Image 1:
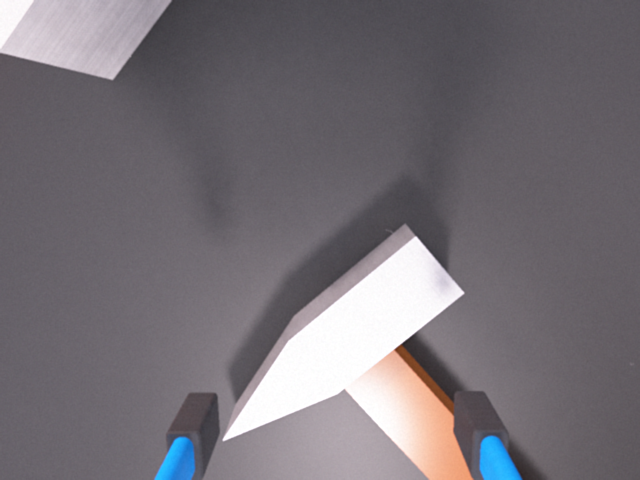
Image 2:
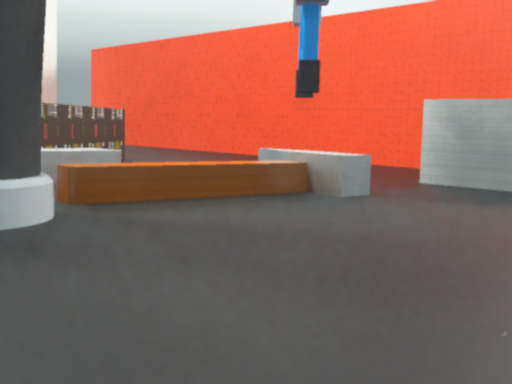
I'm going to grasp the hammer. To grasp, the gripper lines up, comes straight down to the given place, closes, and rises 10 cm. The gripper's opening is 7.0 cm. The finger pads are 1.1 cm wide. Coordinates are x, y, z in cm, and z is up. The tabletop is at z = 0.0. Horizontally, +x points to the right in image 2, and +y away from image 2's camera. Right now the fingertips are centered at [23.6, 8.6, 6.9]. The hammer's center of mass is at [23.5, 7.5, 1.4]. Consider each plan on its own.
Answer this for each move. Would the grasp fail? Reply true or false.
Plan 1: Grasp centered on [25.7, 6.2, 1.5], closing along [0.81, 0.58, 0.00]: false
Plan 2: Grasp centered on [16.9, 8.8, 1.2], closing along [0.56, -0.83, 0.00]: true
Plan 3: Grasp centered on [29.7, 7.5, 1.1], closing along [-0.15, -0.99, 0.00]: true
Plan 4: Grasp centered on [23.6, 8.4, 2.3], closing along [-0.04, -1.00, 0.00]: false
